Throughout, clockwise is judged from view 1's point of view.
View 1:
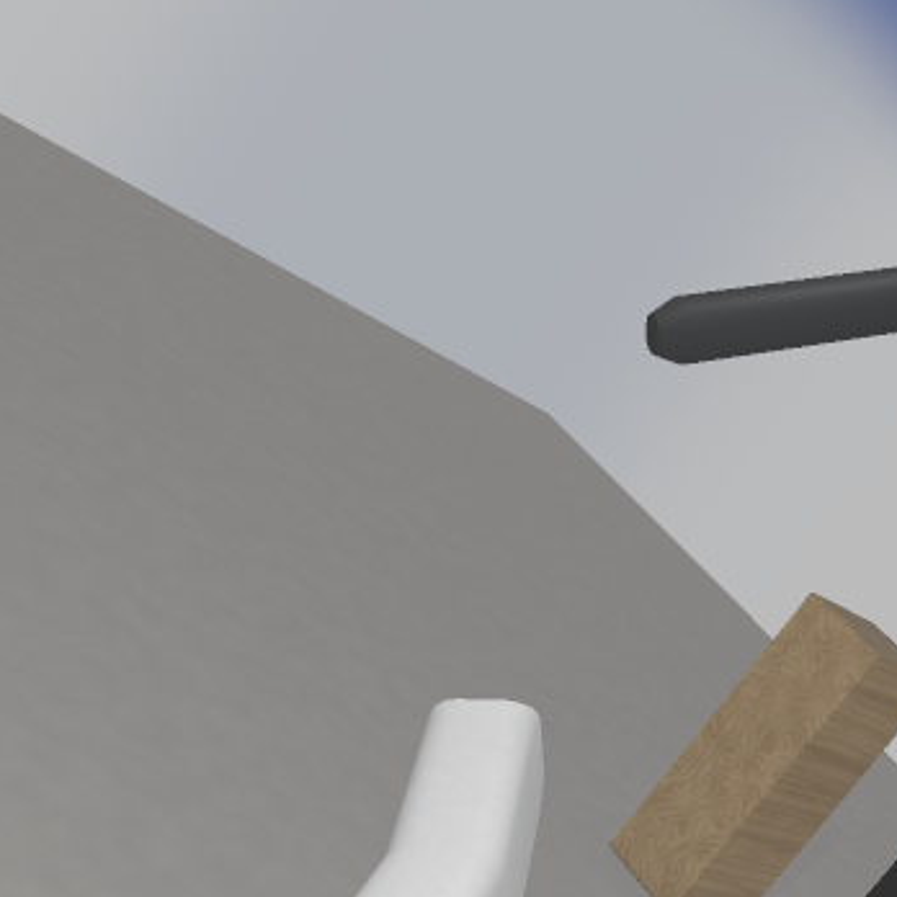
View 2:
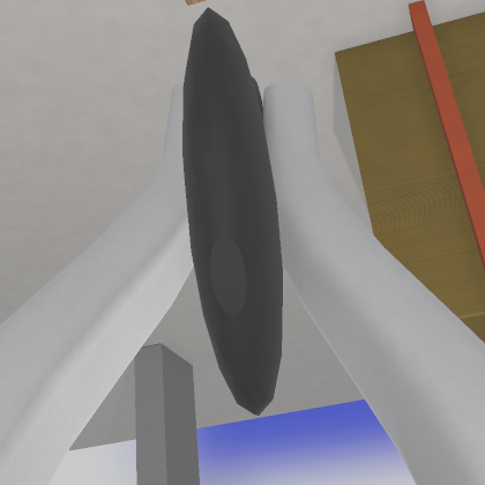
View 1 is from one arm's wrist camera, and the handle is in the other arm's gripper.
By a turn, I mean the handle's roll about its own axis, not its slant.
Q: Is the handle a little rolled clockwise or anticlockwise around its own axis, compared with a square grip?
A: clockwise

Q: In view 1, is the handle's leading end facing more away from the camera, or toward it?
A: toward
